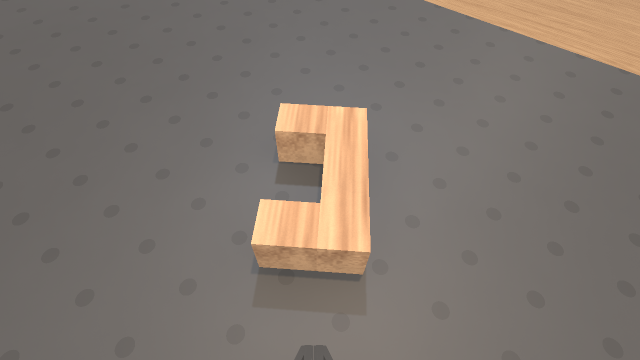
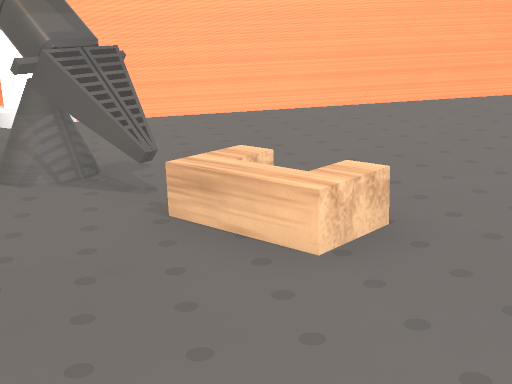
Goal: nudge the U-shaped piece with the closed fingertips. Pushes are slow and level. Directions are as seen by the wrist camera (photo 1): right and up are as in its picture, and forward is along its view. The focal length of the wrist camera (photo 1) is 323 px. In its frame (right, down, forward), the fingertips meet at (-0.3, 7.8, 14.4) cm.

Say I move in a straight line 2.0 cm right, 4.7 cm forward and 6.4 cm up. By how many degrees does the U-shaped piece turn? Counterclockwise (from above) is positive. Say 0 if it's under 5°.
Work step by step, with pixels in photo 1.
The push goes from (313, 355) to (349, 204).
In photo 1, it goes mostly up.
The center of mass is at (325, 181). Projected to the push's height, it's at (326, 172).
The push's line passes right of the center of mass.
Pushing up, right of the center of mass, turns it counterclockwise.
Answer: 10

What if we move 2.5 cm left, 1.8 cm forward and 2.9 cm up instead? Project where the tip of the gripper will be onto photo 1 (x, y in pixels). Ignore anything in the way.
(264, 276)

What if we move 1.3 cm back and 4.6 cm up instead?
(313, 258)
